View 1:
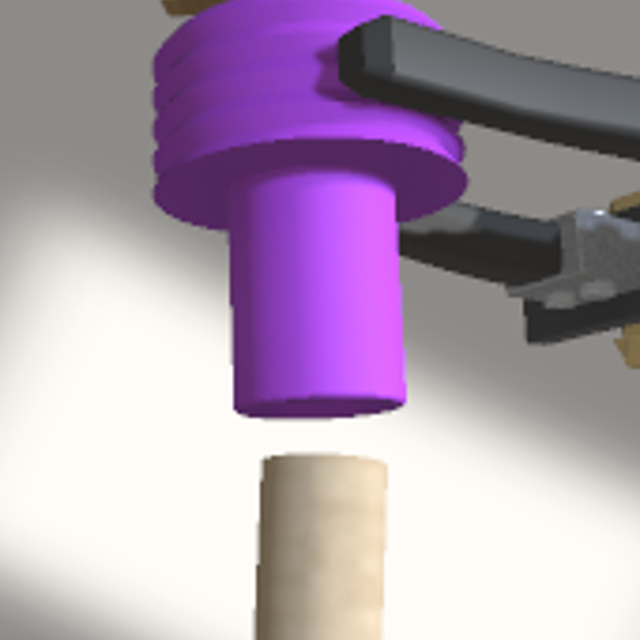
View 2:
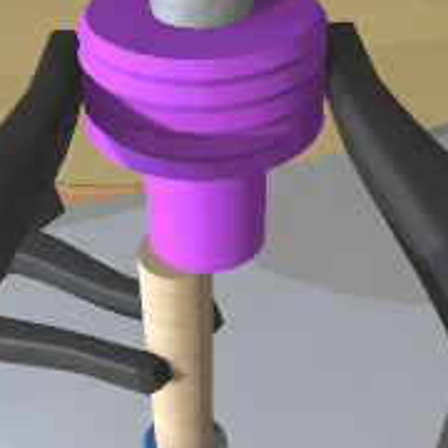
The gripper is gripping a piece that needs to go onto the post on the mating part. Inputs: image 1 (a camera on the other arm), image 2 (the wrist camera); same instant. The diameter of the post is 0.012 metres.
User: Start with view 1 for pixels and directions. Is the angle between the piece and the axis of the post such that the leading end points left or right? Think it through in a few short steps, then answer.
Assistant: Leading end at (320, 409)
30 mm back along its center line: (307, 130)
If it were straight, that would be at (330, 137)
The difference has a component of 22.6 px left
At about 9.32 px/mm, that's 22.6 / 9.32 = 2.4 mm
Its back end leans asin(2.4 / 30) = 5° that way, so its leading end points right
Answer: right
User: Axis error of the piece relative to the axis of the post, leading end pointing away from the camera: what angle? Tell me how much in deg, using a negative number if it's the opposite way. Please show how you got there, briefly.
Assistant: Leading end at (320, 409)
30 mm back along its center line: (307, 130)
If it were straight, that would be at (330, 137)
The difference has a component of 7.2 px toward the camera
At about 3.82 px/mm, that's 7.2 / 3.82 = 1.9 mm
Its back end leans asin(1.9 / 30) = 4° that way, so its leading end points away from the camera
Answer: 4
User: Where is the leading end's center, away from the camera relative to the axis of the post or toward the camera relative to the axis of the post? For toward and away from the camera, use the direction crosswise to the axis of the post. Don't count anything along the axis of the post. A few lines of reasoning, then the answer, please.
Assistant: View 1: leading end at (320, 409), post at (324, 463)
View 2: leading end at (207, 236), post at (174, 251)
Let g be the gap along the axis, d the offset away from view 1's camera, and s the offset to the right in view 1
s ≈ -0.6 mm
In view 1 it looks 5.5 mm out along the axis: 0.99 g - 0.15 d = 5.5
In view 2 it looks 5.0 mm across the axis (right is positive): 0.79 d - 0.61 s = 5.0
Solving: g = 6.4 mm, d = 5.9 mm
Answer: away
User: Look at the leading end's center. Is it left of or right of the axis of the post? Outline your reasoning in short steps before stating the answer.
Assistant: Leading end at (320, 409), post at (324, 463)
Gap along the axis ≈ 6.4 mm
Pushed straight on, it lands at (318, 472)
Its miss has a component of 6.1 px left
Scale that way ≈ 10.22 px/mm
Offset = 6.1 / 10.22 = 0.6 mm
Answer: left
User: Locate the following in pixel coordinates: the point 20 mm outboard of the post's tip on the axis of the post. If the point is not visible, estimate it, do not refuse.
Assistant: (331, 263)
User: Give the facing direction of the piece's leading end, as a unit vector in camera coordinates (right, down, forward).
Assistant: [0.04, 0.99, -0.13]
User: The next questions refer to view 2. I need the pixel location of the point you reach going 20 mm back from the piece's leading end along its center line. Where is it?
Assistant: (204, 129)
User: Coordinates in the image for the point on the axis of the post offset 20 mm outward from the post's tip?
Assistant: (170, 160)
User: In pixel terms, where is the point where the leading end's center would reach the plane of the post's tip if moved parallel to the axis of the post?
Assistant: (207, 264)
